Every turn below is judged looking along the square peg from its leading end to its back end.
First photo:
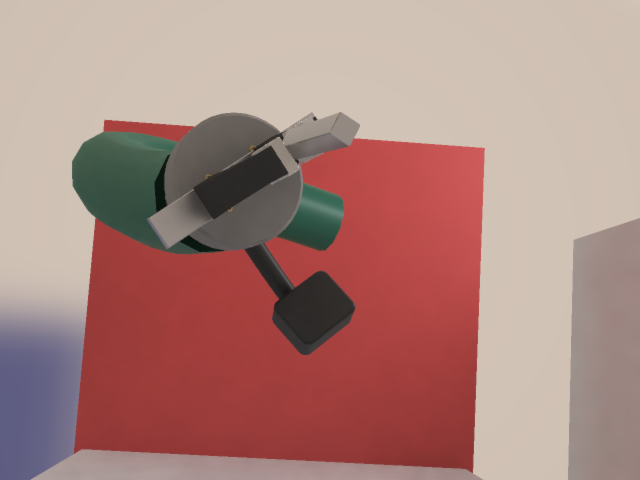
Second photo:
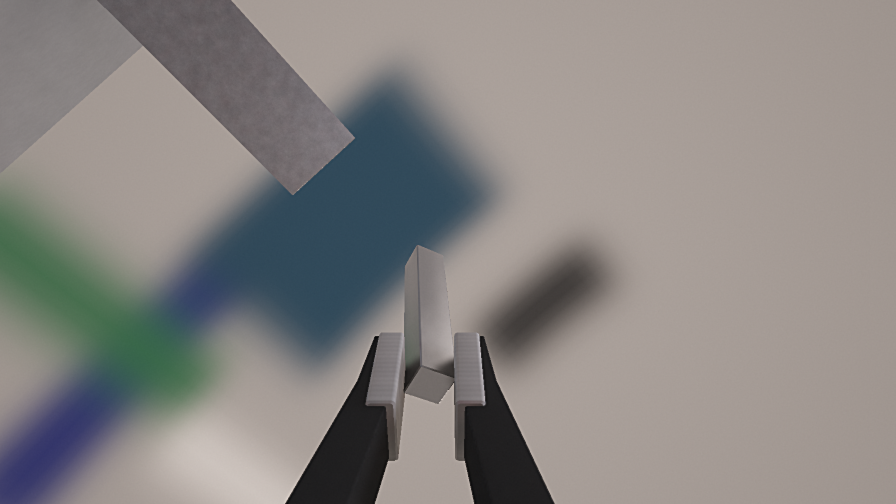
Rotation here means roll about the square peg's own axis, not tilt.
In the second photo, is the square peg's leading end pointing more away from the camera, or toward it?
away
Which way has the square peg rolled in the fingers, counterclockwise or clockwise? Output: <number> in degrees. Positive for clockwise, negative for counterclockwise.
-28
